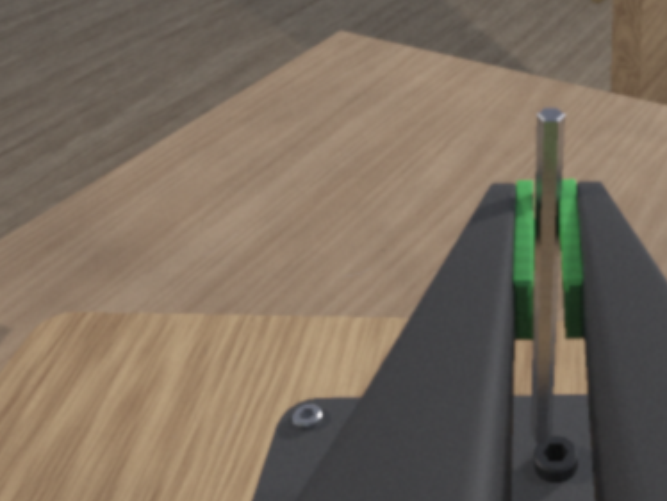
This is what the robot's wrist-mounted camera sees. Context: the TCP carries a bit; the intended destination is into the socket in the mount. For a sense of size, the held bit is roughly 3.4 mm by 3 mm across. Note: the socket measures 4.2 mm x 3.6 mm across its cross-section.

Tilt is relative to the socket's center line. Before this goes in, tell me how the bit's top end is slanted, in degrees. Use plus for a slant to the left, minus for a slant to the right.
-2°

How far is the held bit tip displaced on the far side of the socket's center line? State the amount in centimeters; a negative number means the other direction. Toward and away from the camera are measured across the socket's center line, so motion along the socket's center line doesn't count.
-0.05

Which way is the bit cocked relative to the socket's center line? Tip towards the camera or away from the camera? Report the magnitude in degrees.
away, 1 degree

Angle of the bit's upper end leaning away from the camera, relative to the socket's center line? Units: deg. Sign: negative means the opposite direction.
-1

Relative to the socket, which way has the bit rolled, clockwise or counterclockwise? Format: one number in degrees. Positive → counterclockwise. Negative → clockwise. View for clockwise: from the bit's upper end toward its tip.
+1

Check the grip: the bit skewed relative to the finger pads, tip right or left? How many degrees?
left, 2 degrees

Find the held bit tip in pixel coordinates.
(541, 435)

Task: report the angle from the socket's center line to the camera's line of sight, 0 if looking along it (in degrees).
38 degrees

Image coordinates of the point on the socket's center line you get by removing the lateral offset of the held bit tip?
(555, 432)

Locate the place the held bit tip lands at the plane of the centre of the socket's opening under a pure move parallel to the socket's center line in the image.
(542, 455)

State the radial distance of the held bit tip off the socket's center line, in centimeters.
0.23 cm
